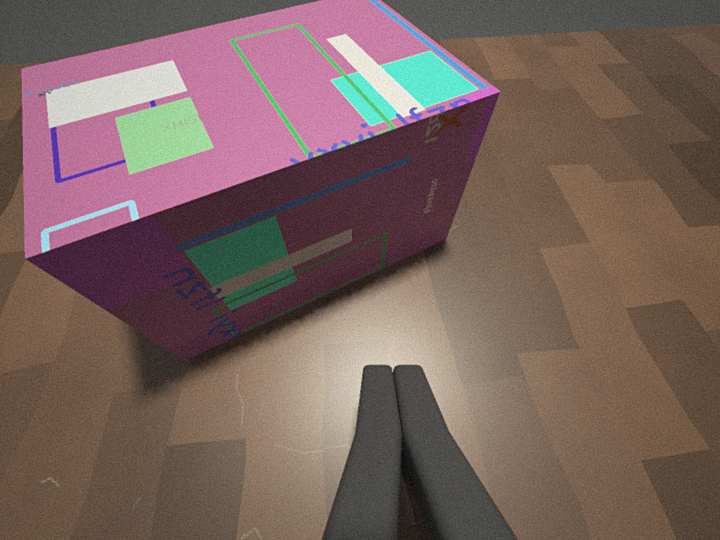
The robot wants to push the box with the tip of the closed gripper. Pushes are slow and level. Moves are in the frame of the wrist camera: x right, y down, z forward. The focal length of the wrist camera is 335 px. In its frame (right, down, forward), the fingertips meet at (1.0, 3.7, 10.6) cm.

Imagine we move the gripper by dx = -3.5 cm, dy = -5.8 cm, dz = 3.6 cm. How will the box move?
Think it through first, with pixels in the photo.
The push goes from (392, 386) to (301, 219).
In the photo, it goes mostly up.
The center of mass is at (277, 171). Projected to the push's height, it's at (283, 193).
The push's line passes through the center of mass.
Pushing up, through the center of mass, slides it with almost no turn.
Answer: It slides along with almost no turn.
